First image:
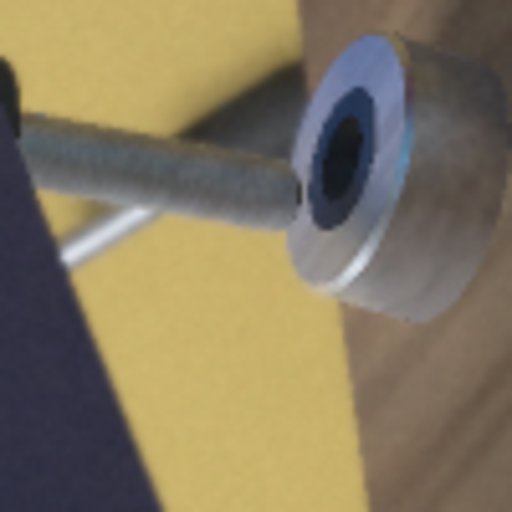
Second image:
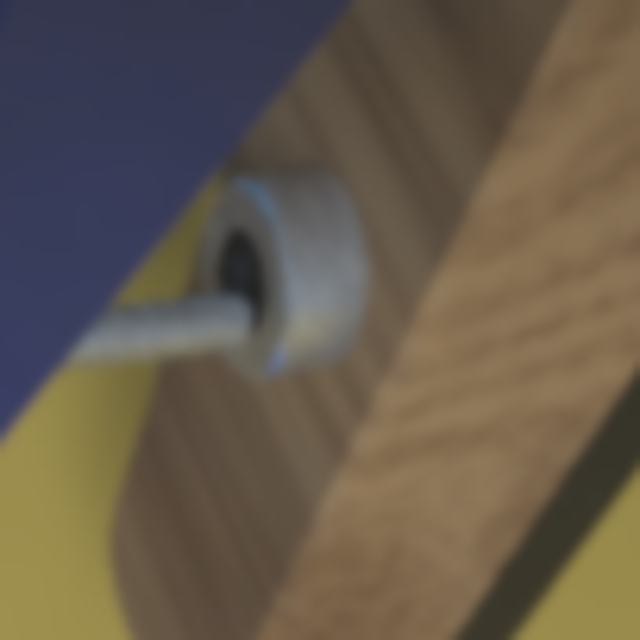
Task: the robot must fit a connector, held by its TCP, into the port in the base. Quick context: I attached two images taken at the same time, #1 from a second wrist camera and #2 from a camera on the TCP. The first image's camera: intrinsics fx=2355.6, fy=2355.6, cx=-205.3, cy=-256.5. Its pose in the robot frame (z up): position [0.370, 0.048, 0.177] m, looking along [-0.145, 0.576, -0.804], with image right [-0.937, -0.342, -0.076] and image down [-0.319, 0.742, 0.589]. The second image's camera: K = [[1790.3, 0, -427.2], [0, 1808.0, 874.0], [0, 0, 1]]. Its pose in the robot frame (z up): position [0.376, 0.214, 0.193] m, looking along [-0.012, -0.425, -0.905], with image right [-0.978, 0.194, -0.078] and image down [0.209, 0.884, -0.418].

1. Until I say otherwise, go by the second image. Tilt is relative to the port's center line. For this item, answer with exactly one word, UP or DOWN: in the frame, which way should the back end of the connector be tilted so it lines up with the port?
DOWN
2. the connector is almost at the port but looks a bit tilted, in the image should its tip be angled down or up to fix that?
its tip should be angled up.
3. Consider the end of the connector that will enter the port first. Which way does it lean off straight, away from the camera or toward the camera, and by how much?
Away from the camera, 7°
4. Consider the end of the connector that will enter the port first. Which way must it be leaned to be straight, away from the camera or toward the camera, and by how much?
Toward the camera, 7°
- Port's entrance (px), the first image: [342, 159]
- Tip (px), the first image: [288, 198]
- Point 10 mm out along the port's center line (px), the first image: [171, 106]
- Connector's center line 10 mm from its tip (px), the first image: [123, 167]
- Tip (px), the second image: [242, 320]
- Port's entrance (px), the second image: [241, 283]
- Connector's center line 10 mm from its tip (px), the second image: [116, 334]
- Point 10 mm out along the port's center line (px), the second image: [113, 312]
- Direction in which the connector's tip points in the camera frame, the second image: [0.98, -0.15, 0.15]
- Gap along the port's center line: 1.5 mm
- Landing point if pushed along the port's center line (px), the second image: [261, 315]
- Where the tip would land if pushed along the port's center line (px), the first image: [313, 205]
